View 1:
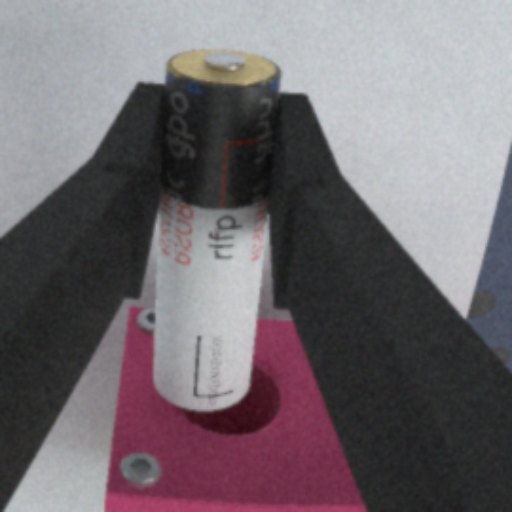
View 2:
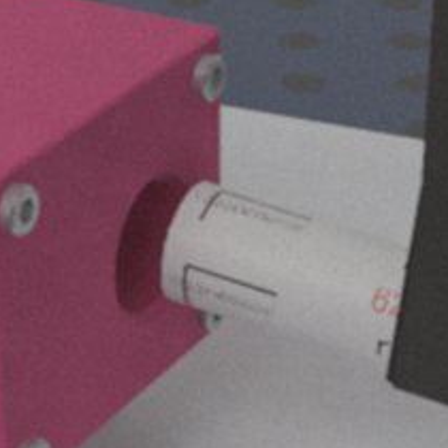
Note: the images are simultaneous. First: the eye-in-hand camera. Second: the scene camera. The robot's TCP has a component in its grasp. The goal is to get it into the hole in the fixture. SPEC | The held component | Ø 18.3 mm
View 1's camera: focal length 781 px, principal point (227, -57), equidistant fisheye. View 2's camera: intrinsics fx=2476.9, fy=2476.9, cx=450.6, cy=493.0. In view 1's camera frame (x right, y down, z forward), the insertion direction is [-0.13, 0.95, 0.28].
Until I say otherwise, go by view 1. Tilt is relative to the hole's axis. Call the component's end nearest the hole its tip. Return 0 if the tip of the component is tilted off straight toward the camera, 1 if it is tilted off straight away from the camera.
0
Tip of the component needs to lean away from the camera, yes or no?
Yes
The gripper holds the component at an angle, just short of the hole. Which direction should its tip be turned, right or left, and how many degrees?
Left, 4 degrees
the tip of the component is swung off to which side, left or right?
right
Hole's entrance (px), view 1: (230, 391)
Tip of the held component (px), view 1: (201, 380)
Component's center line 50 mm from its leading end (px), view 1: (217, 151)
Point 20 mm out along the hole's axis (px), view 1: (245, 321)
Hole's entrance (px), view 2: (154, 249)
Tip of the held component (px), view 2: (186, 239)
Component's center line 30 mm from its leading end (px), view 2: (371, 300)
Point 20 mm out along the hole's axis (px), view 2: (275, 278)
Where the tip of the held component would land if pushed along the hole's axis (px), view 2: (173, 236)
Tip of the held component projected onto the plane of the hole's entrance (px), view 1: (200, 387)
